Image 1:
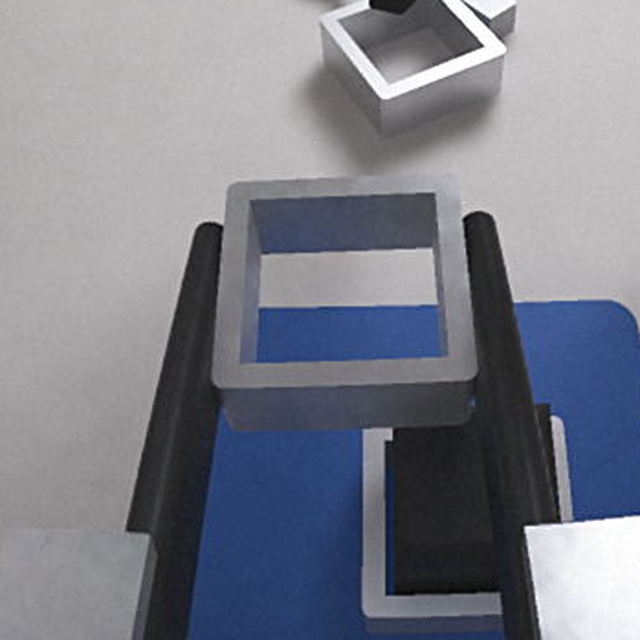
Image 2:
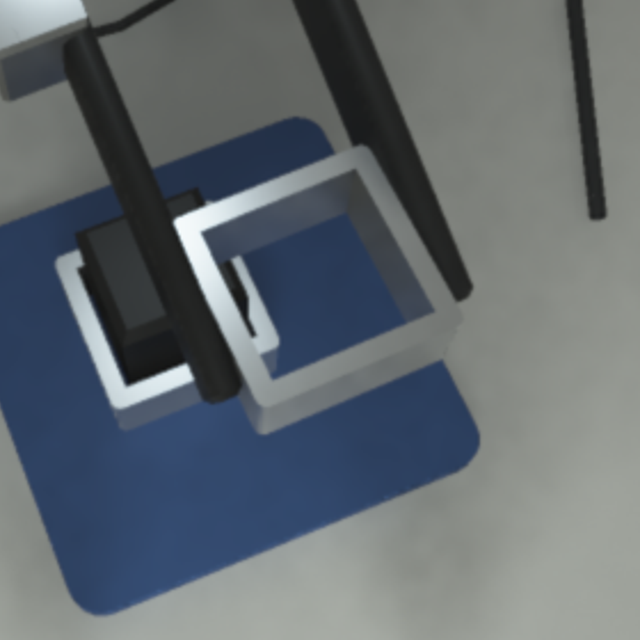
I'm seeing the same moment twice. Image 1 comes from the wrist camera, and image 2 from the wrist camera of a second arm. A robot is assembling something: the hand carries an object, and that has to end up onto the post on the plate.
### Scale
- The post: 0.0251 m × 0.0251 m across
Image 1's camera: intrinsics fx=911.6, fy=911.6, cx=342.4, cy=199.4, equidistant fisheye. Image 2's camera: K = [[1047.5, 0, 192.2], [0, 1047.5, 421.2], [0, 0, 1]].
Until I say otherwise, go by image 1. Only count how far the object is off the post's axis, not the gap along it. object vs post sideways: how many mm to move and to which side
20.2 mm, right
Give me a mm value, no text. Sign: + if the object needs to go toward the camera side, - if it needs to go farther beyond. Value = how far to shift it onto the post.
21.4
